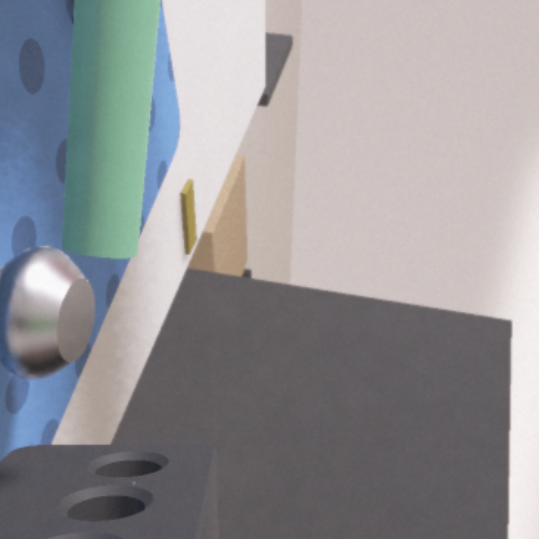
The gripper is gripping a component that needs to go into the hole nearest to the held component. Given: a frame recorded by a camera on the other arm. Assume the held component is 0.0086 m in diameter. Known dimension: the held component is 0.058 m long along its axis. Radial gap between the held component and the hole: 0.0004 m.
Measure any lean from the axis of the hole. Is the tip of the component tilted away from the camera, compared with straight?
Yes
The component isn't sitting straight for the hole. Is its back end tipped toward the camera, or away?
Toward
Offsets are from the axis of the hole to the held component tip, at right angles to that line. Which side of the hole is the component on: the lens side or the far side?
the far side
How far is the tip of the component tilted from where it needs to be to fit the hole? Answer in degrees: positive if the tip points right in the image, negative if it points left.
-7°
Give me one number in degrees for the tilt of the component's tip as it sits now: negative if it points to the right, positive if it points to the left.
+7°
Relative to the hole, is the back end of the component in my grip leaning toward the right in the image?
Yes
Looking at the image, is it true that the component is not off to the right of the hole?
No
